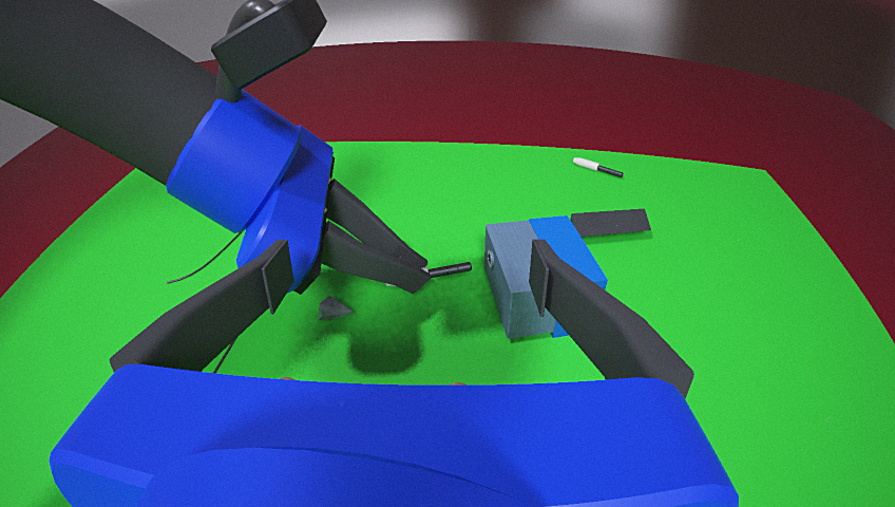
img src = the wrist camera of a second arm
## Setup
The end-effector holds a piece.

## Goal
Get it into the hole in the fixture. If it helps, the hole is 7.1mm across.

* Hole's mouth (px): (489,258)
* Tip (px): (471,266)
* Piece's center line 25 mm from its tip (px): (435,272)
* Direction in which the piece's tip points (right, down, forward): [0.98, -0.18, 0.04]
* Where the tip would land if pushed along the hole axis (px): (489,264)
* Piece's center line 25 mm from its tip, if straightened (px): (435,270)
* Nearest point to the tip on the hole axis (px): (471,260)
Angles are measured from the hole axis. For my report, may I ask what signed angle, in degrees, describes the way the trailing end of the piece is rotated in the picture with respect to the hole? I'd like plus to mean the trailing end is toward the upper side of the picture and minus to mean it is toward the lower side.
-4°
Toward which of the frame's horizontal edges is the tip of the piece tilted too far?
Toward the top edge
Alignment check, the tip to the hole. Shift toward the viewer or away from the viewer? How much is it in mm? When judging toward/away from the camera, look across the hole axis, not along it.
Hard to tell from this view: somewhere between 6 mm toward and 10 mm away. A closer look or another angle would help.
